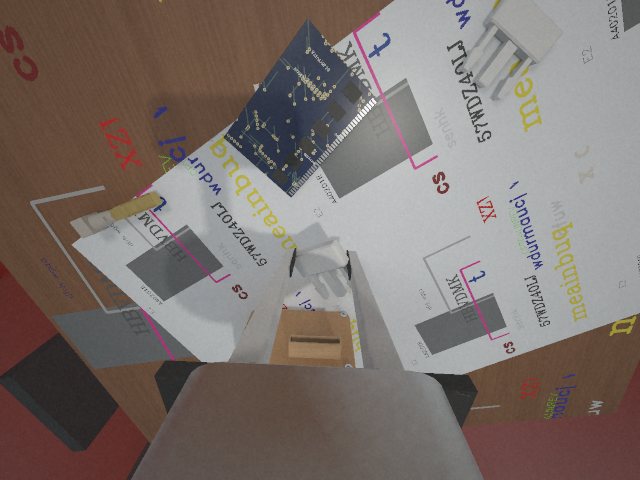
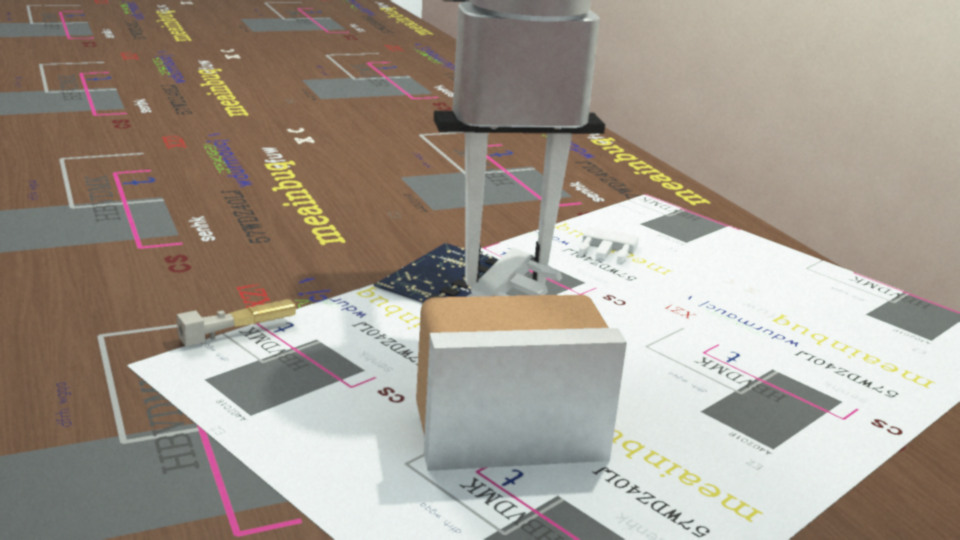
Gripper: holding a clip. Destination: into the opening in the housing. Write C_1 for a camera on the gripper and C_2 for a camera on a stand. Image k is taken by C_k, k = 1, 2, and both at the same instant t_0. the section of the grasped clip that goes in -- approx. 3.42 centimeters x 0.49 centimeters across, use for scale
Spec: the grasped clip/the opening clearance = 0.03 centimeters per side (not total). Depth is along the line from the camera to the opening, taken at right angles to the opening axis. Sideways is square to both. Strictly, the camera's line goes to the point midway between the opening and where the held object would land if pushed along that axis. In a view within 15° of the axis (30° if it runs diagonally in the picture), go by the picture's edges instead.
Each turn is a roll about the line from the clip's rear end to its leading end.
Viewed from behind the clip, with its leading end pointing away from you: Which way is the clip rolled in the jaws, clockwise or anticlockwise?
Clockwise

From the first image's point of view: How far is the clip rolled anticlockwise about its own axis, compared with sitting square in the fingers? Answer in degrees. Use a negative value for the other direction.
-29

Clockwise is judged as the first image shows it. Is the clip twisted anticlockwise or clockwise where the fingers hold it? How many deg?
29° clockwise

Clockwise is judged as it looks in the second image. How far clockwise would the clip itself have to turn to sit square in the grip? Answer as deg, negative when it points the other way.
29
